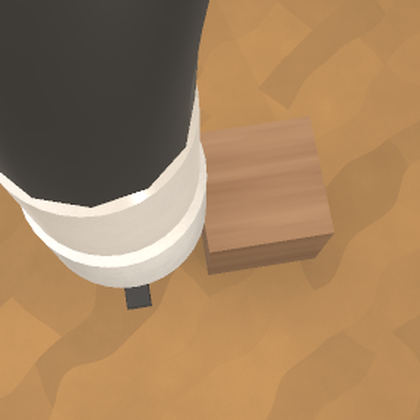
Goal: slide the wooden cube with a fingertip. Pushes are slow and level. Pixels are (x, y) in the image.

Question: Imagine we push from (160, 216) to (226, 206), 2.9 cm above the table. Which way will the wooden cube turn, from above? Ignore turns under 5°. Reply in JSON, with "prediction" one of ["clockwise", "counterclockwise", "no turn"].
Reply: {"prediction": "no turn"}
